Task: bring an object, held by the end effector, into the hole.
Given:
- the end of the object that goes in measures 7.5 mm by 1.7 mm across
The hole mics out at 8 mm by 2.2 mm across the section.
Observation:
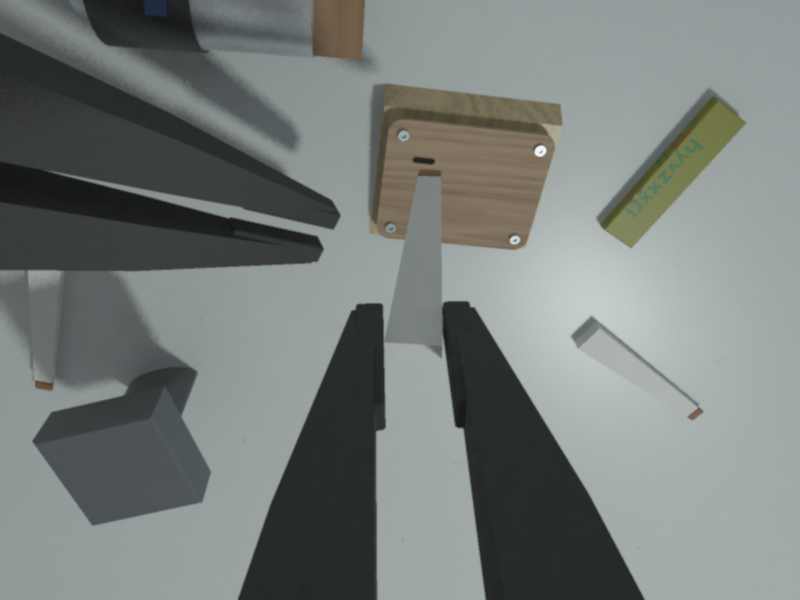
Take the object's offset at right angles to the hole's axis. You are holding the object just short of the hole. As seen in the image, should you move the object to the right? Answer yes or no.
No
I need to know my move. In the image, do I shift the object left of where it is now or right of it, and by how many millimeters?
Left of it, 1.7 mm
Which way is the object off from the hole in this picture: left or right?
right
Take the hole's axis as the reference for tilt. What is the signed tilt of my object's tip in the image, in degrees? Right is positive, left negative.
7°
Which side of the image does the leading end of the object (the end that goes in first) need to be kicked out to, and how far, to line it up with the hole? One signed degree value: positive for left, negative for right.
7°
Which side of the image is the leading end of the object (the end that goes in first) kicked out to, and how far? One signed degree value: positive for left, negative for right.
-7°
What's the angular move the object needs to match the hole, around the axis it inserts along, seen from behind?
8 degrees clockwise
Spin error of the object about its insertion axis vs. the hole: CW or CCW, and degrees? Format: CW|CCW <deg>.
CCW 8
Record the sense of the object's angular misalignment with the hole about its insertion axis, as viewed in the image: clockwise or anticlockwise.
anticlockwise
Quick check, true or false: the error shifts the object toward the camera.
True
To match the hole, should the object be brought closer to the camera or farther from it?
Farther
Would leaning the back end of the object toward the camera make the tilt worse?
No
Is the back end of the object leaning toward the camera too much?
No
